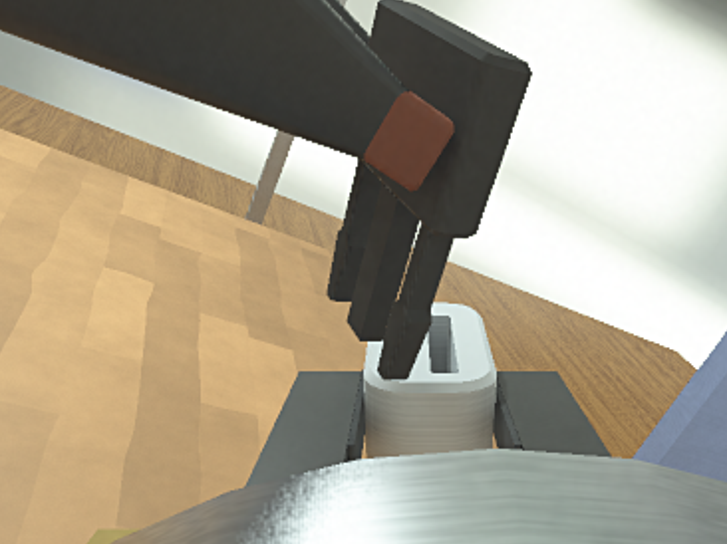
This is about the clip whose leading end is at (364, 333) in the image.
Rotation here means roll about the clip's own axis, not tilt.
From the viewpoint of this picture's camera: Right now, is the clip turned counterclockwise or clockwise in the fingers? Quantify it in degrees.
27° counterclockwise
